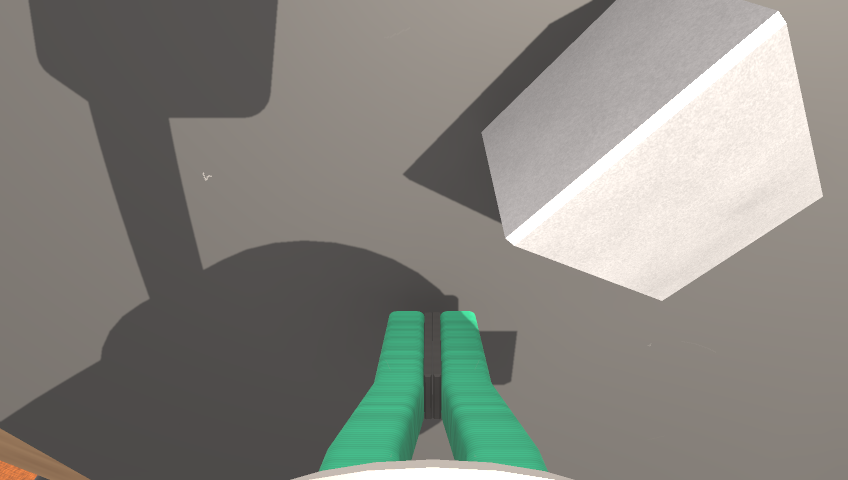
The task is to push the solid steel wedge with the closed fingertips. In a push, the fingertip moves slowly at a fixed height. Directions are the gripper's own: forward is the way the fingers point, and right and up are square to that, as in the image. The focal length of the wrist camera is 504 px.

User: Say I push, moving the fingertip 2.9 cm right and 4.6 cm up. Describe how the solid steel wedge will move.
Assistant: It slides, and turns clockwise by about 10° (seen from above).

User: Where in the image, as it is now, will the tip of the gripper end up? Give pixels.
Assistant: [569, 172]

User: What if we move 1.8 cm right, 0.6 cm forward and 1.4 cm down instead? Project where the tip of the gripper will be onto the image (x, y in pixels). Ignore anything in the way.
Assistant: [493, 352]

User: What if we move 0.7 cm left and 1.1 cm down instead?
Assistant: [406, 362]

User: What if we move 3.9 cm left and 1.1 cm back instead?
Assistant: [272, 365]
